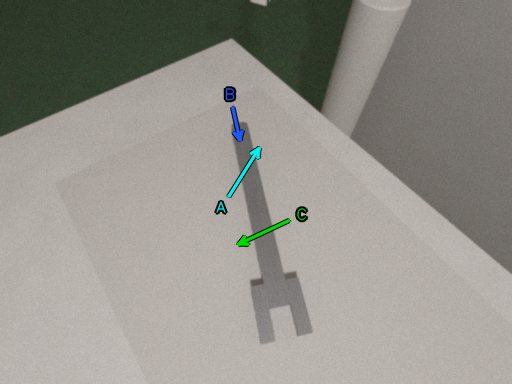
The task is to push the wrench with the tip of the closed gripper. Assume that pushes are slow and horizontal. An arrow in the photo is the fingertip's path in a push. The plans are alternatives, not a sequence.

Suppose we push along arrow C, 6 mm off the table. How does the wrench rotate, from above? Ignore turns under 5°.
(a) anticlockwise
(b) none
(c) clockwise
c

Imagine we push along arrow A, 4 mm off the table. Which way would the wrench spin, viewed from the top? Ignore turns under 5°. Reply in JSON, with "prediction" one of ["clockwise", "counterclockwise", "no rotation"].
{"prediction": "clockwise"}
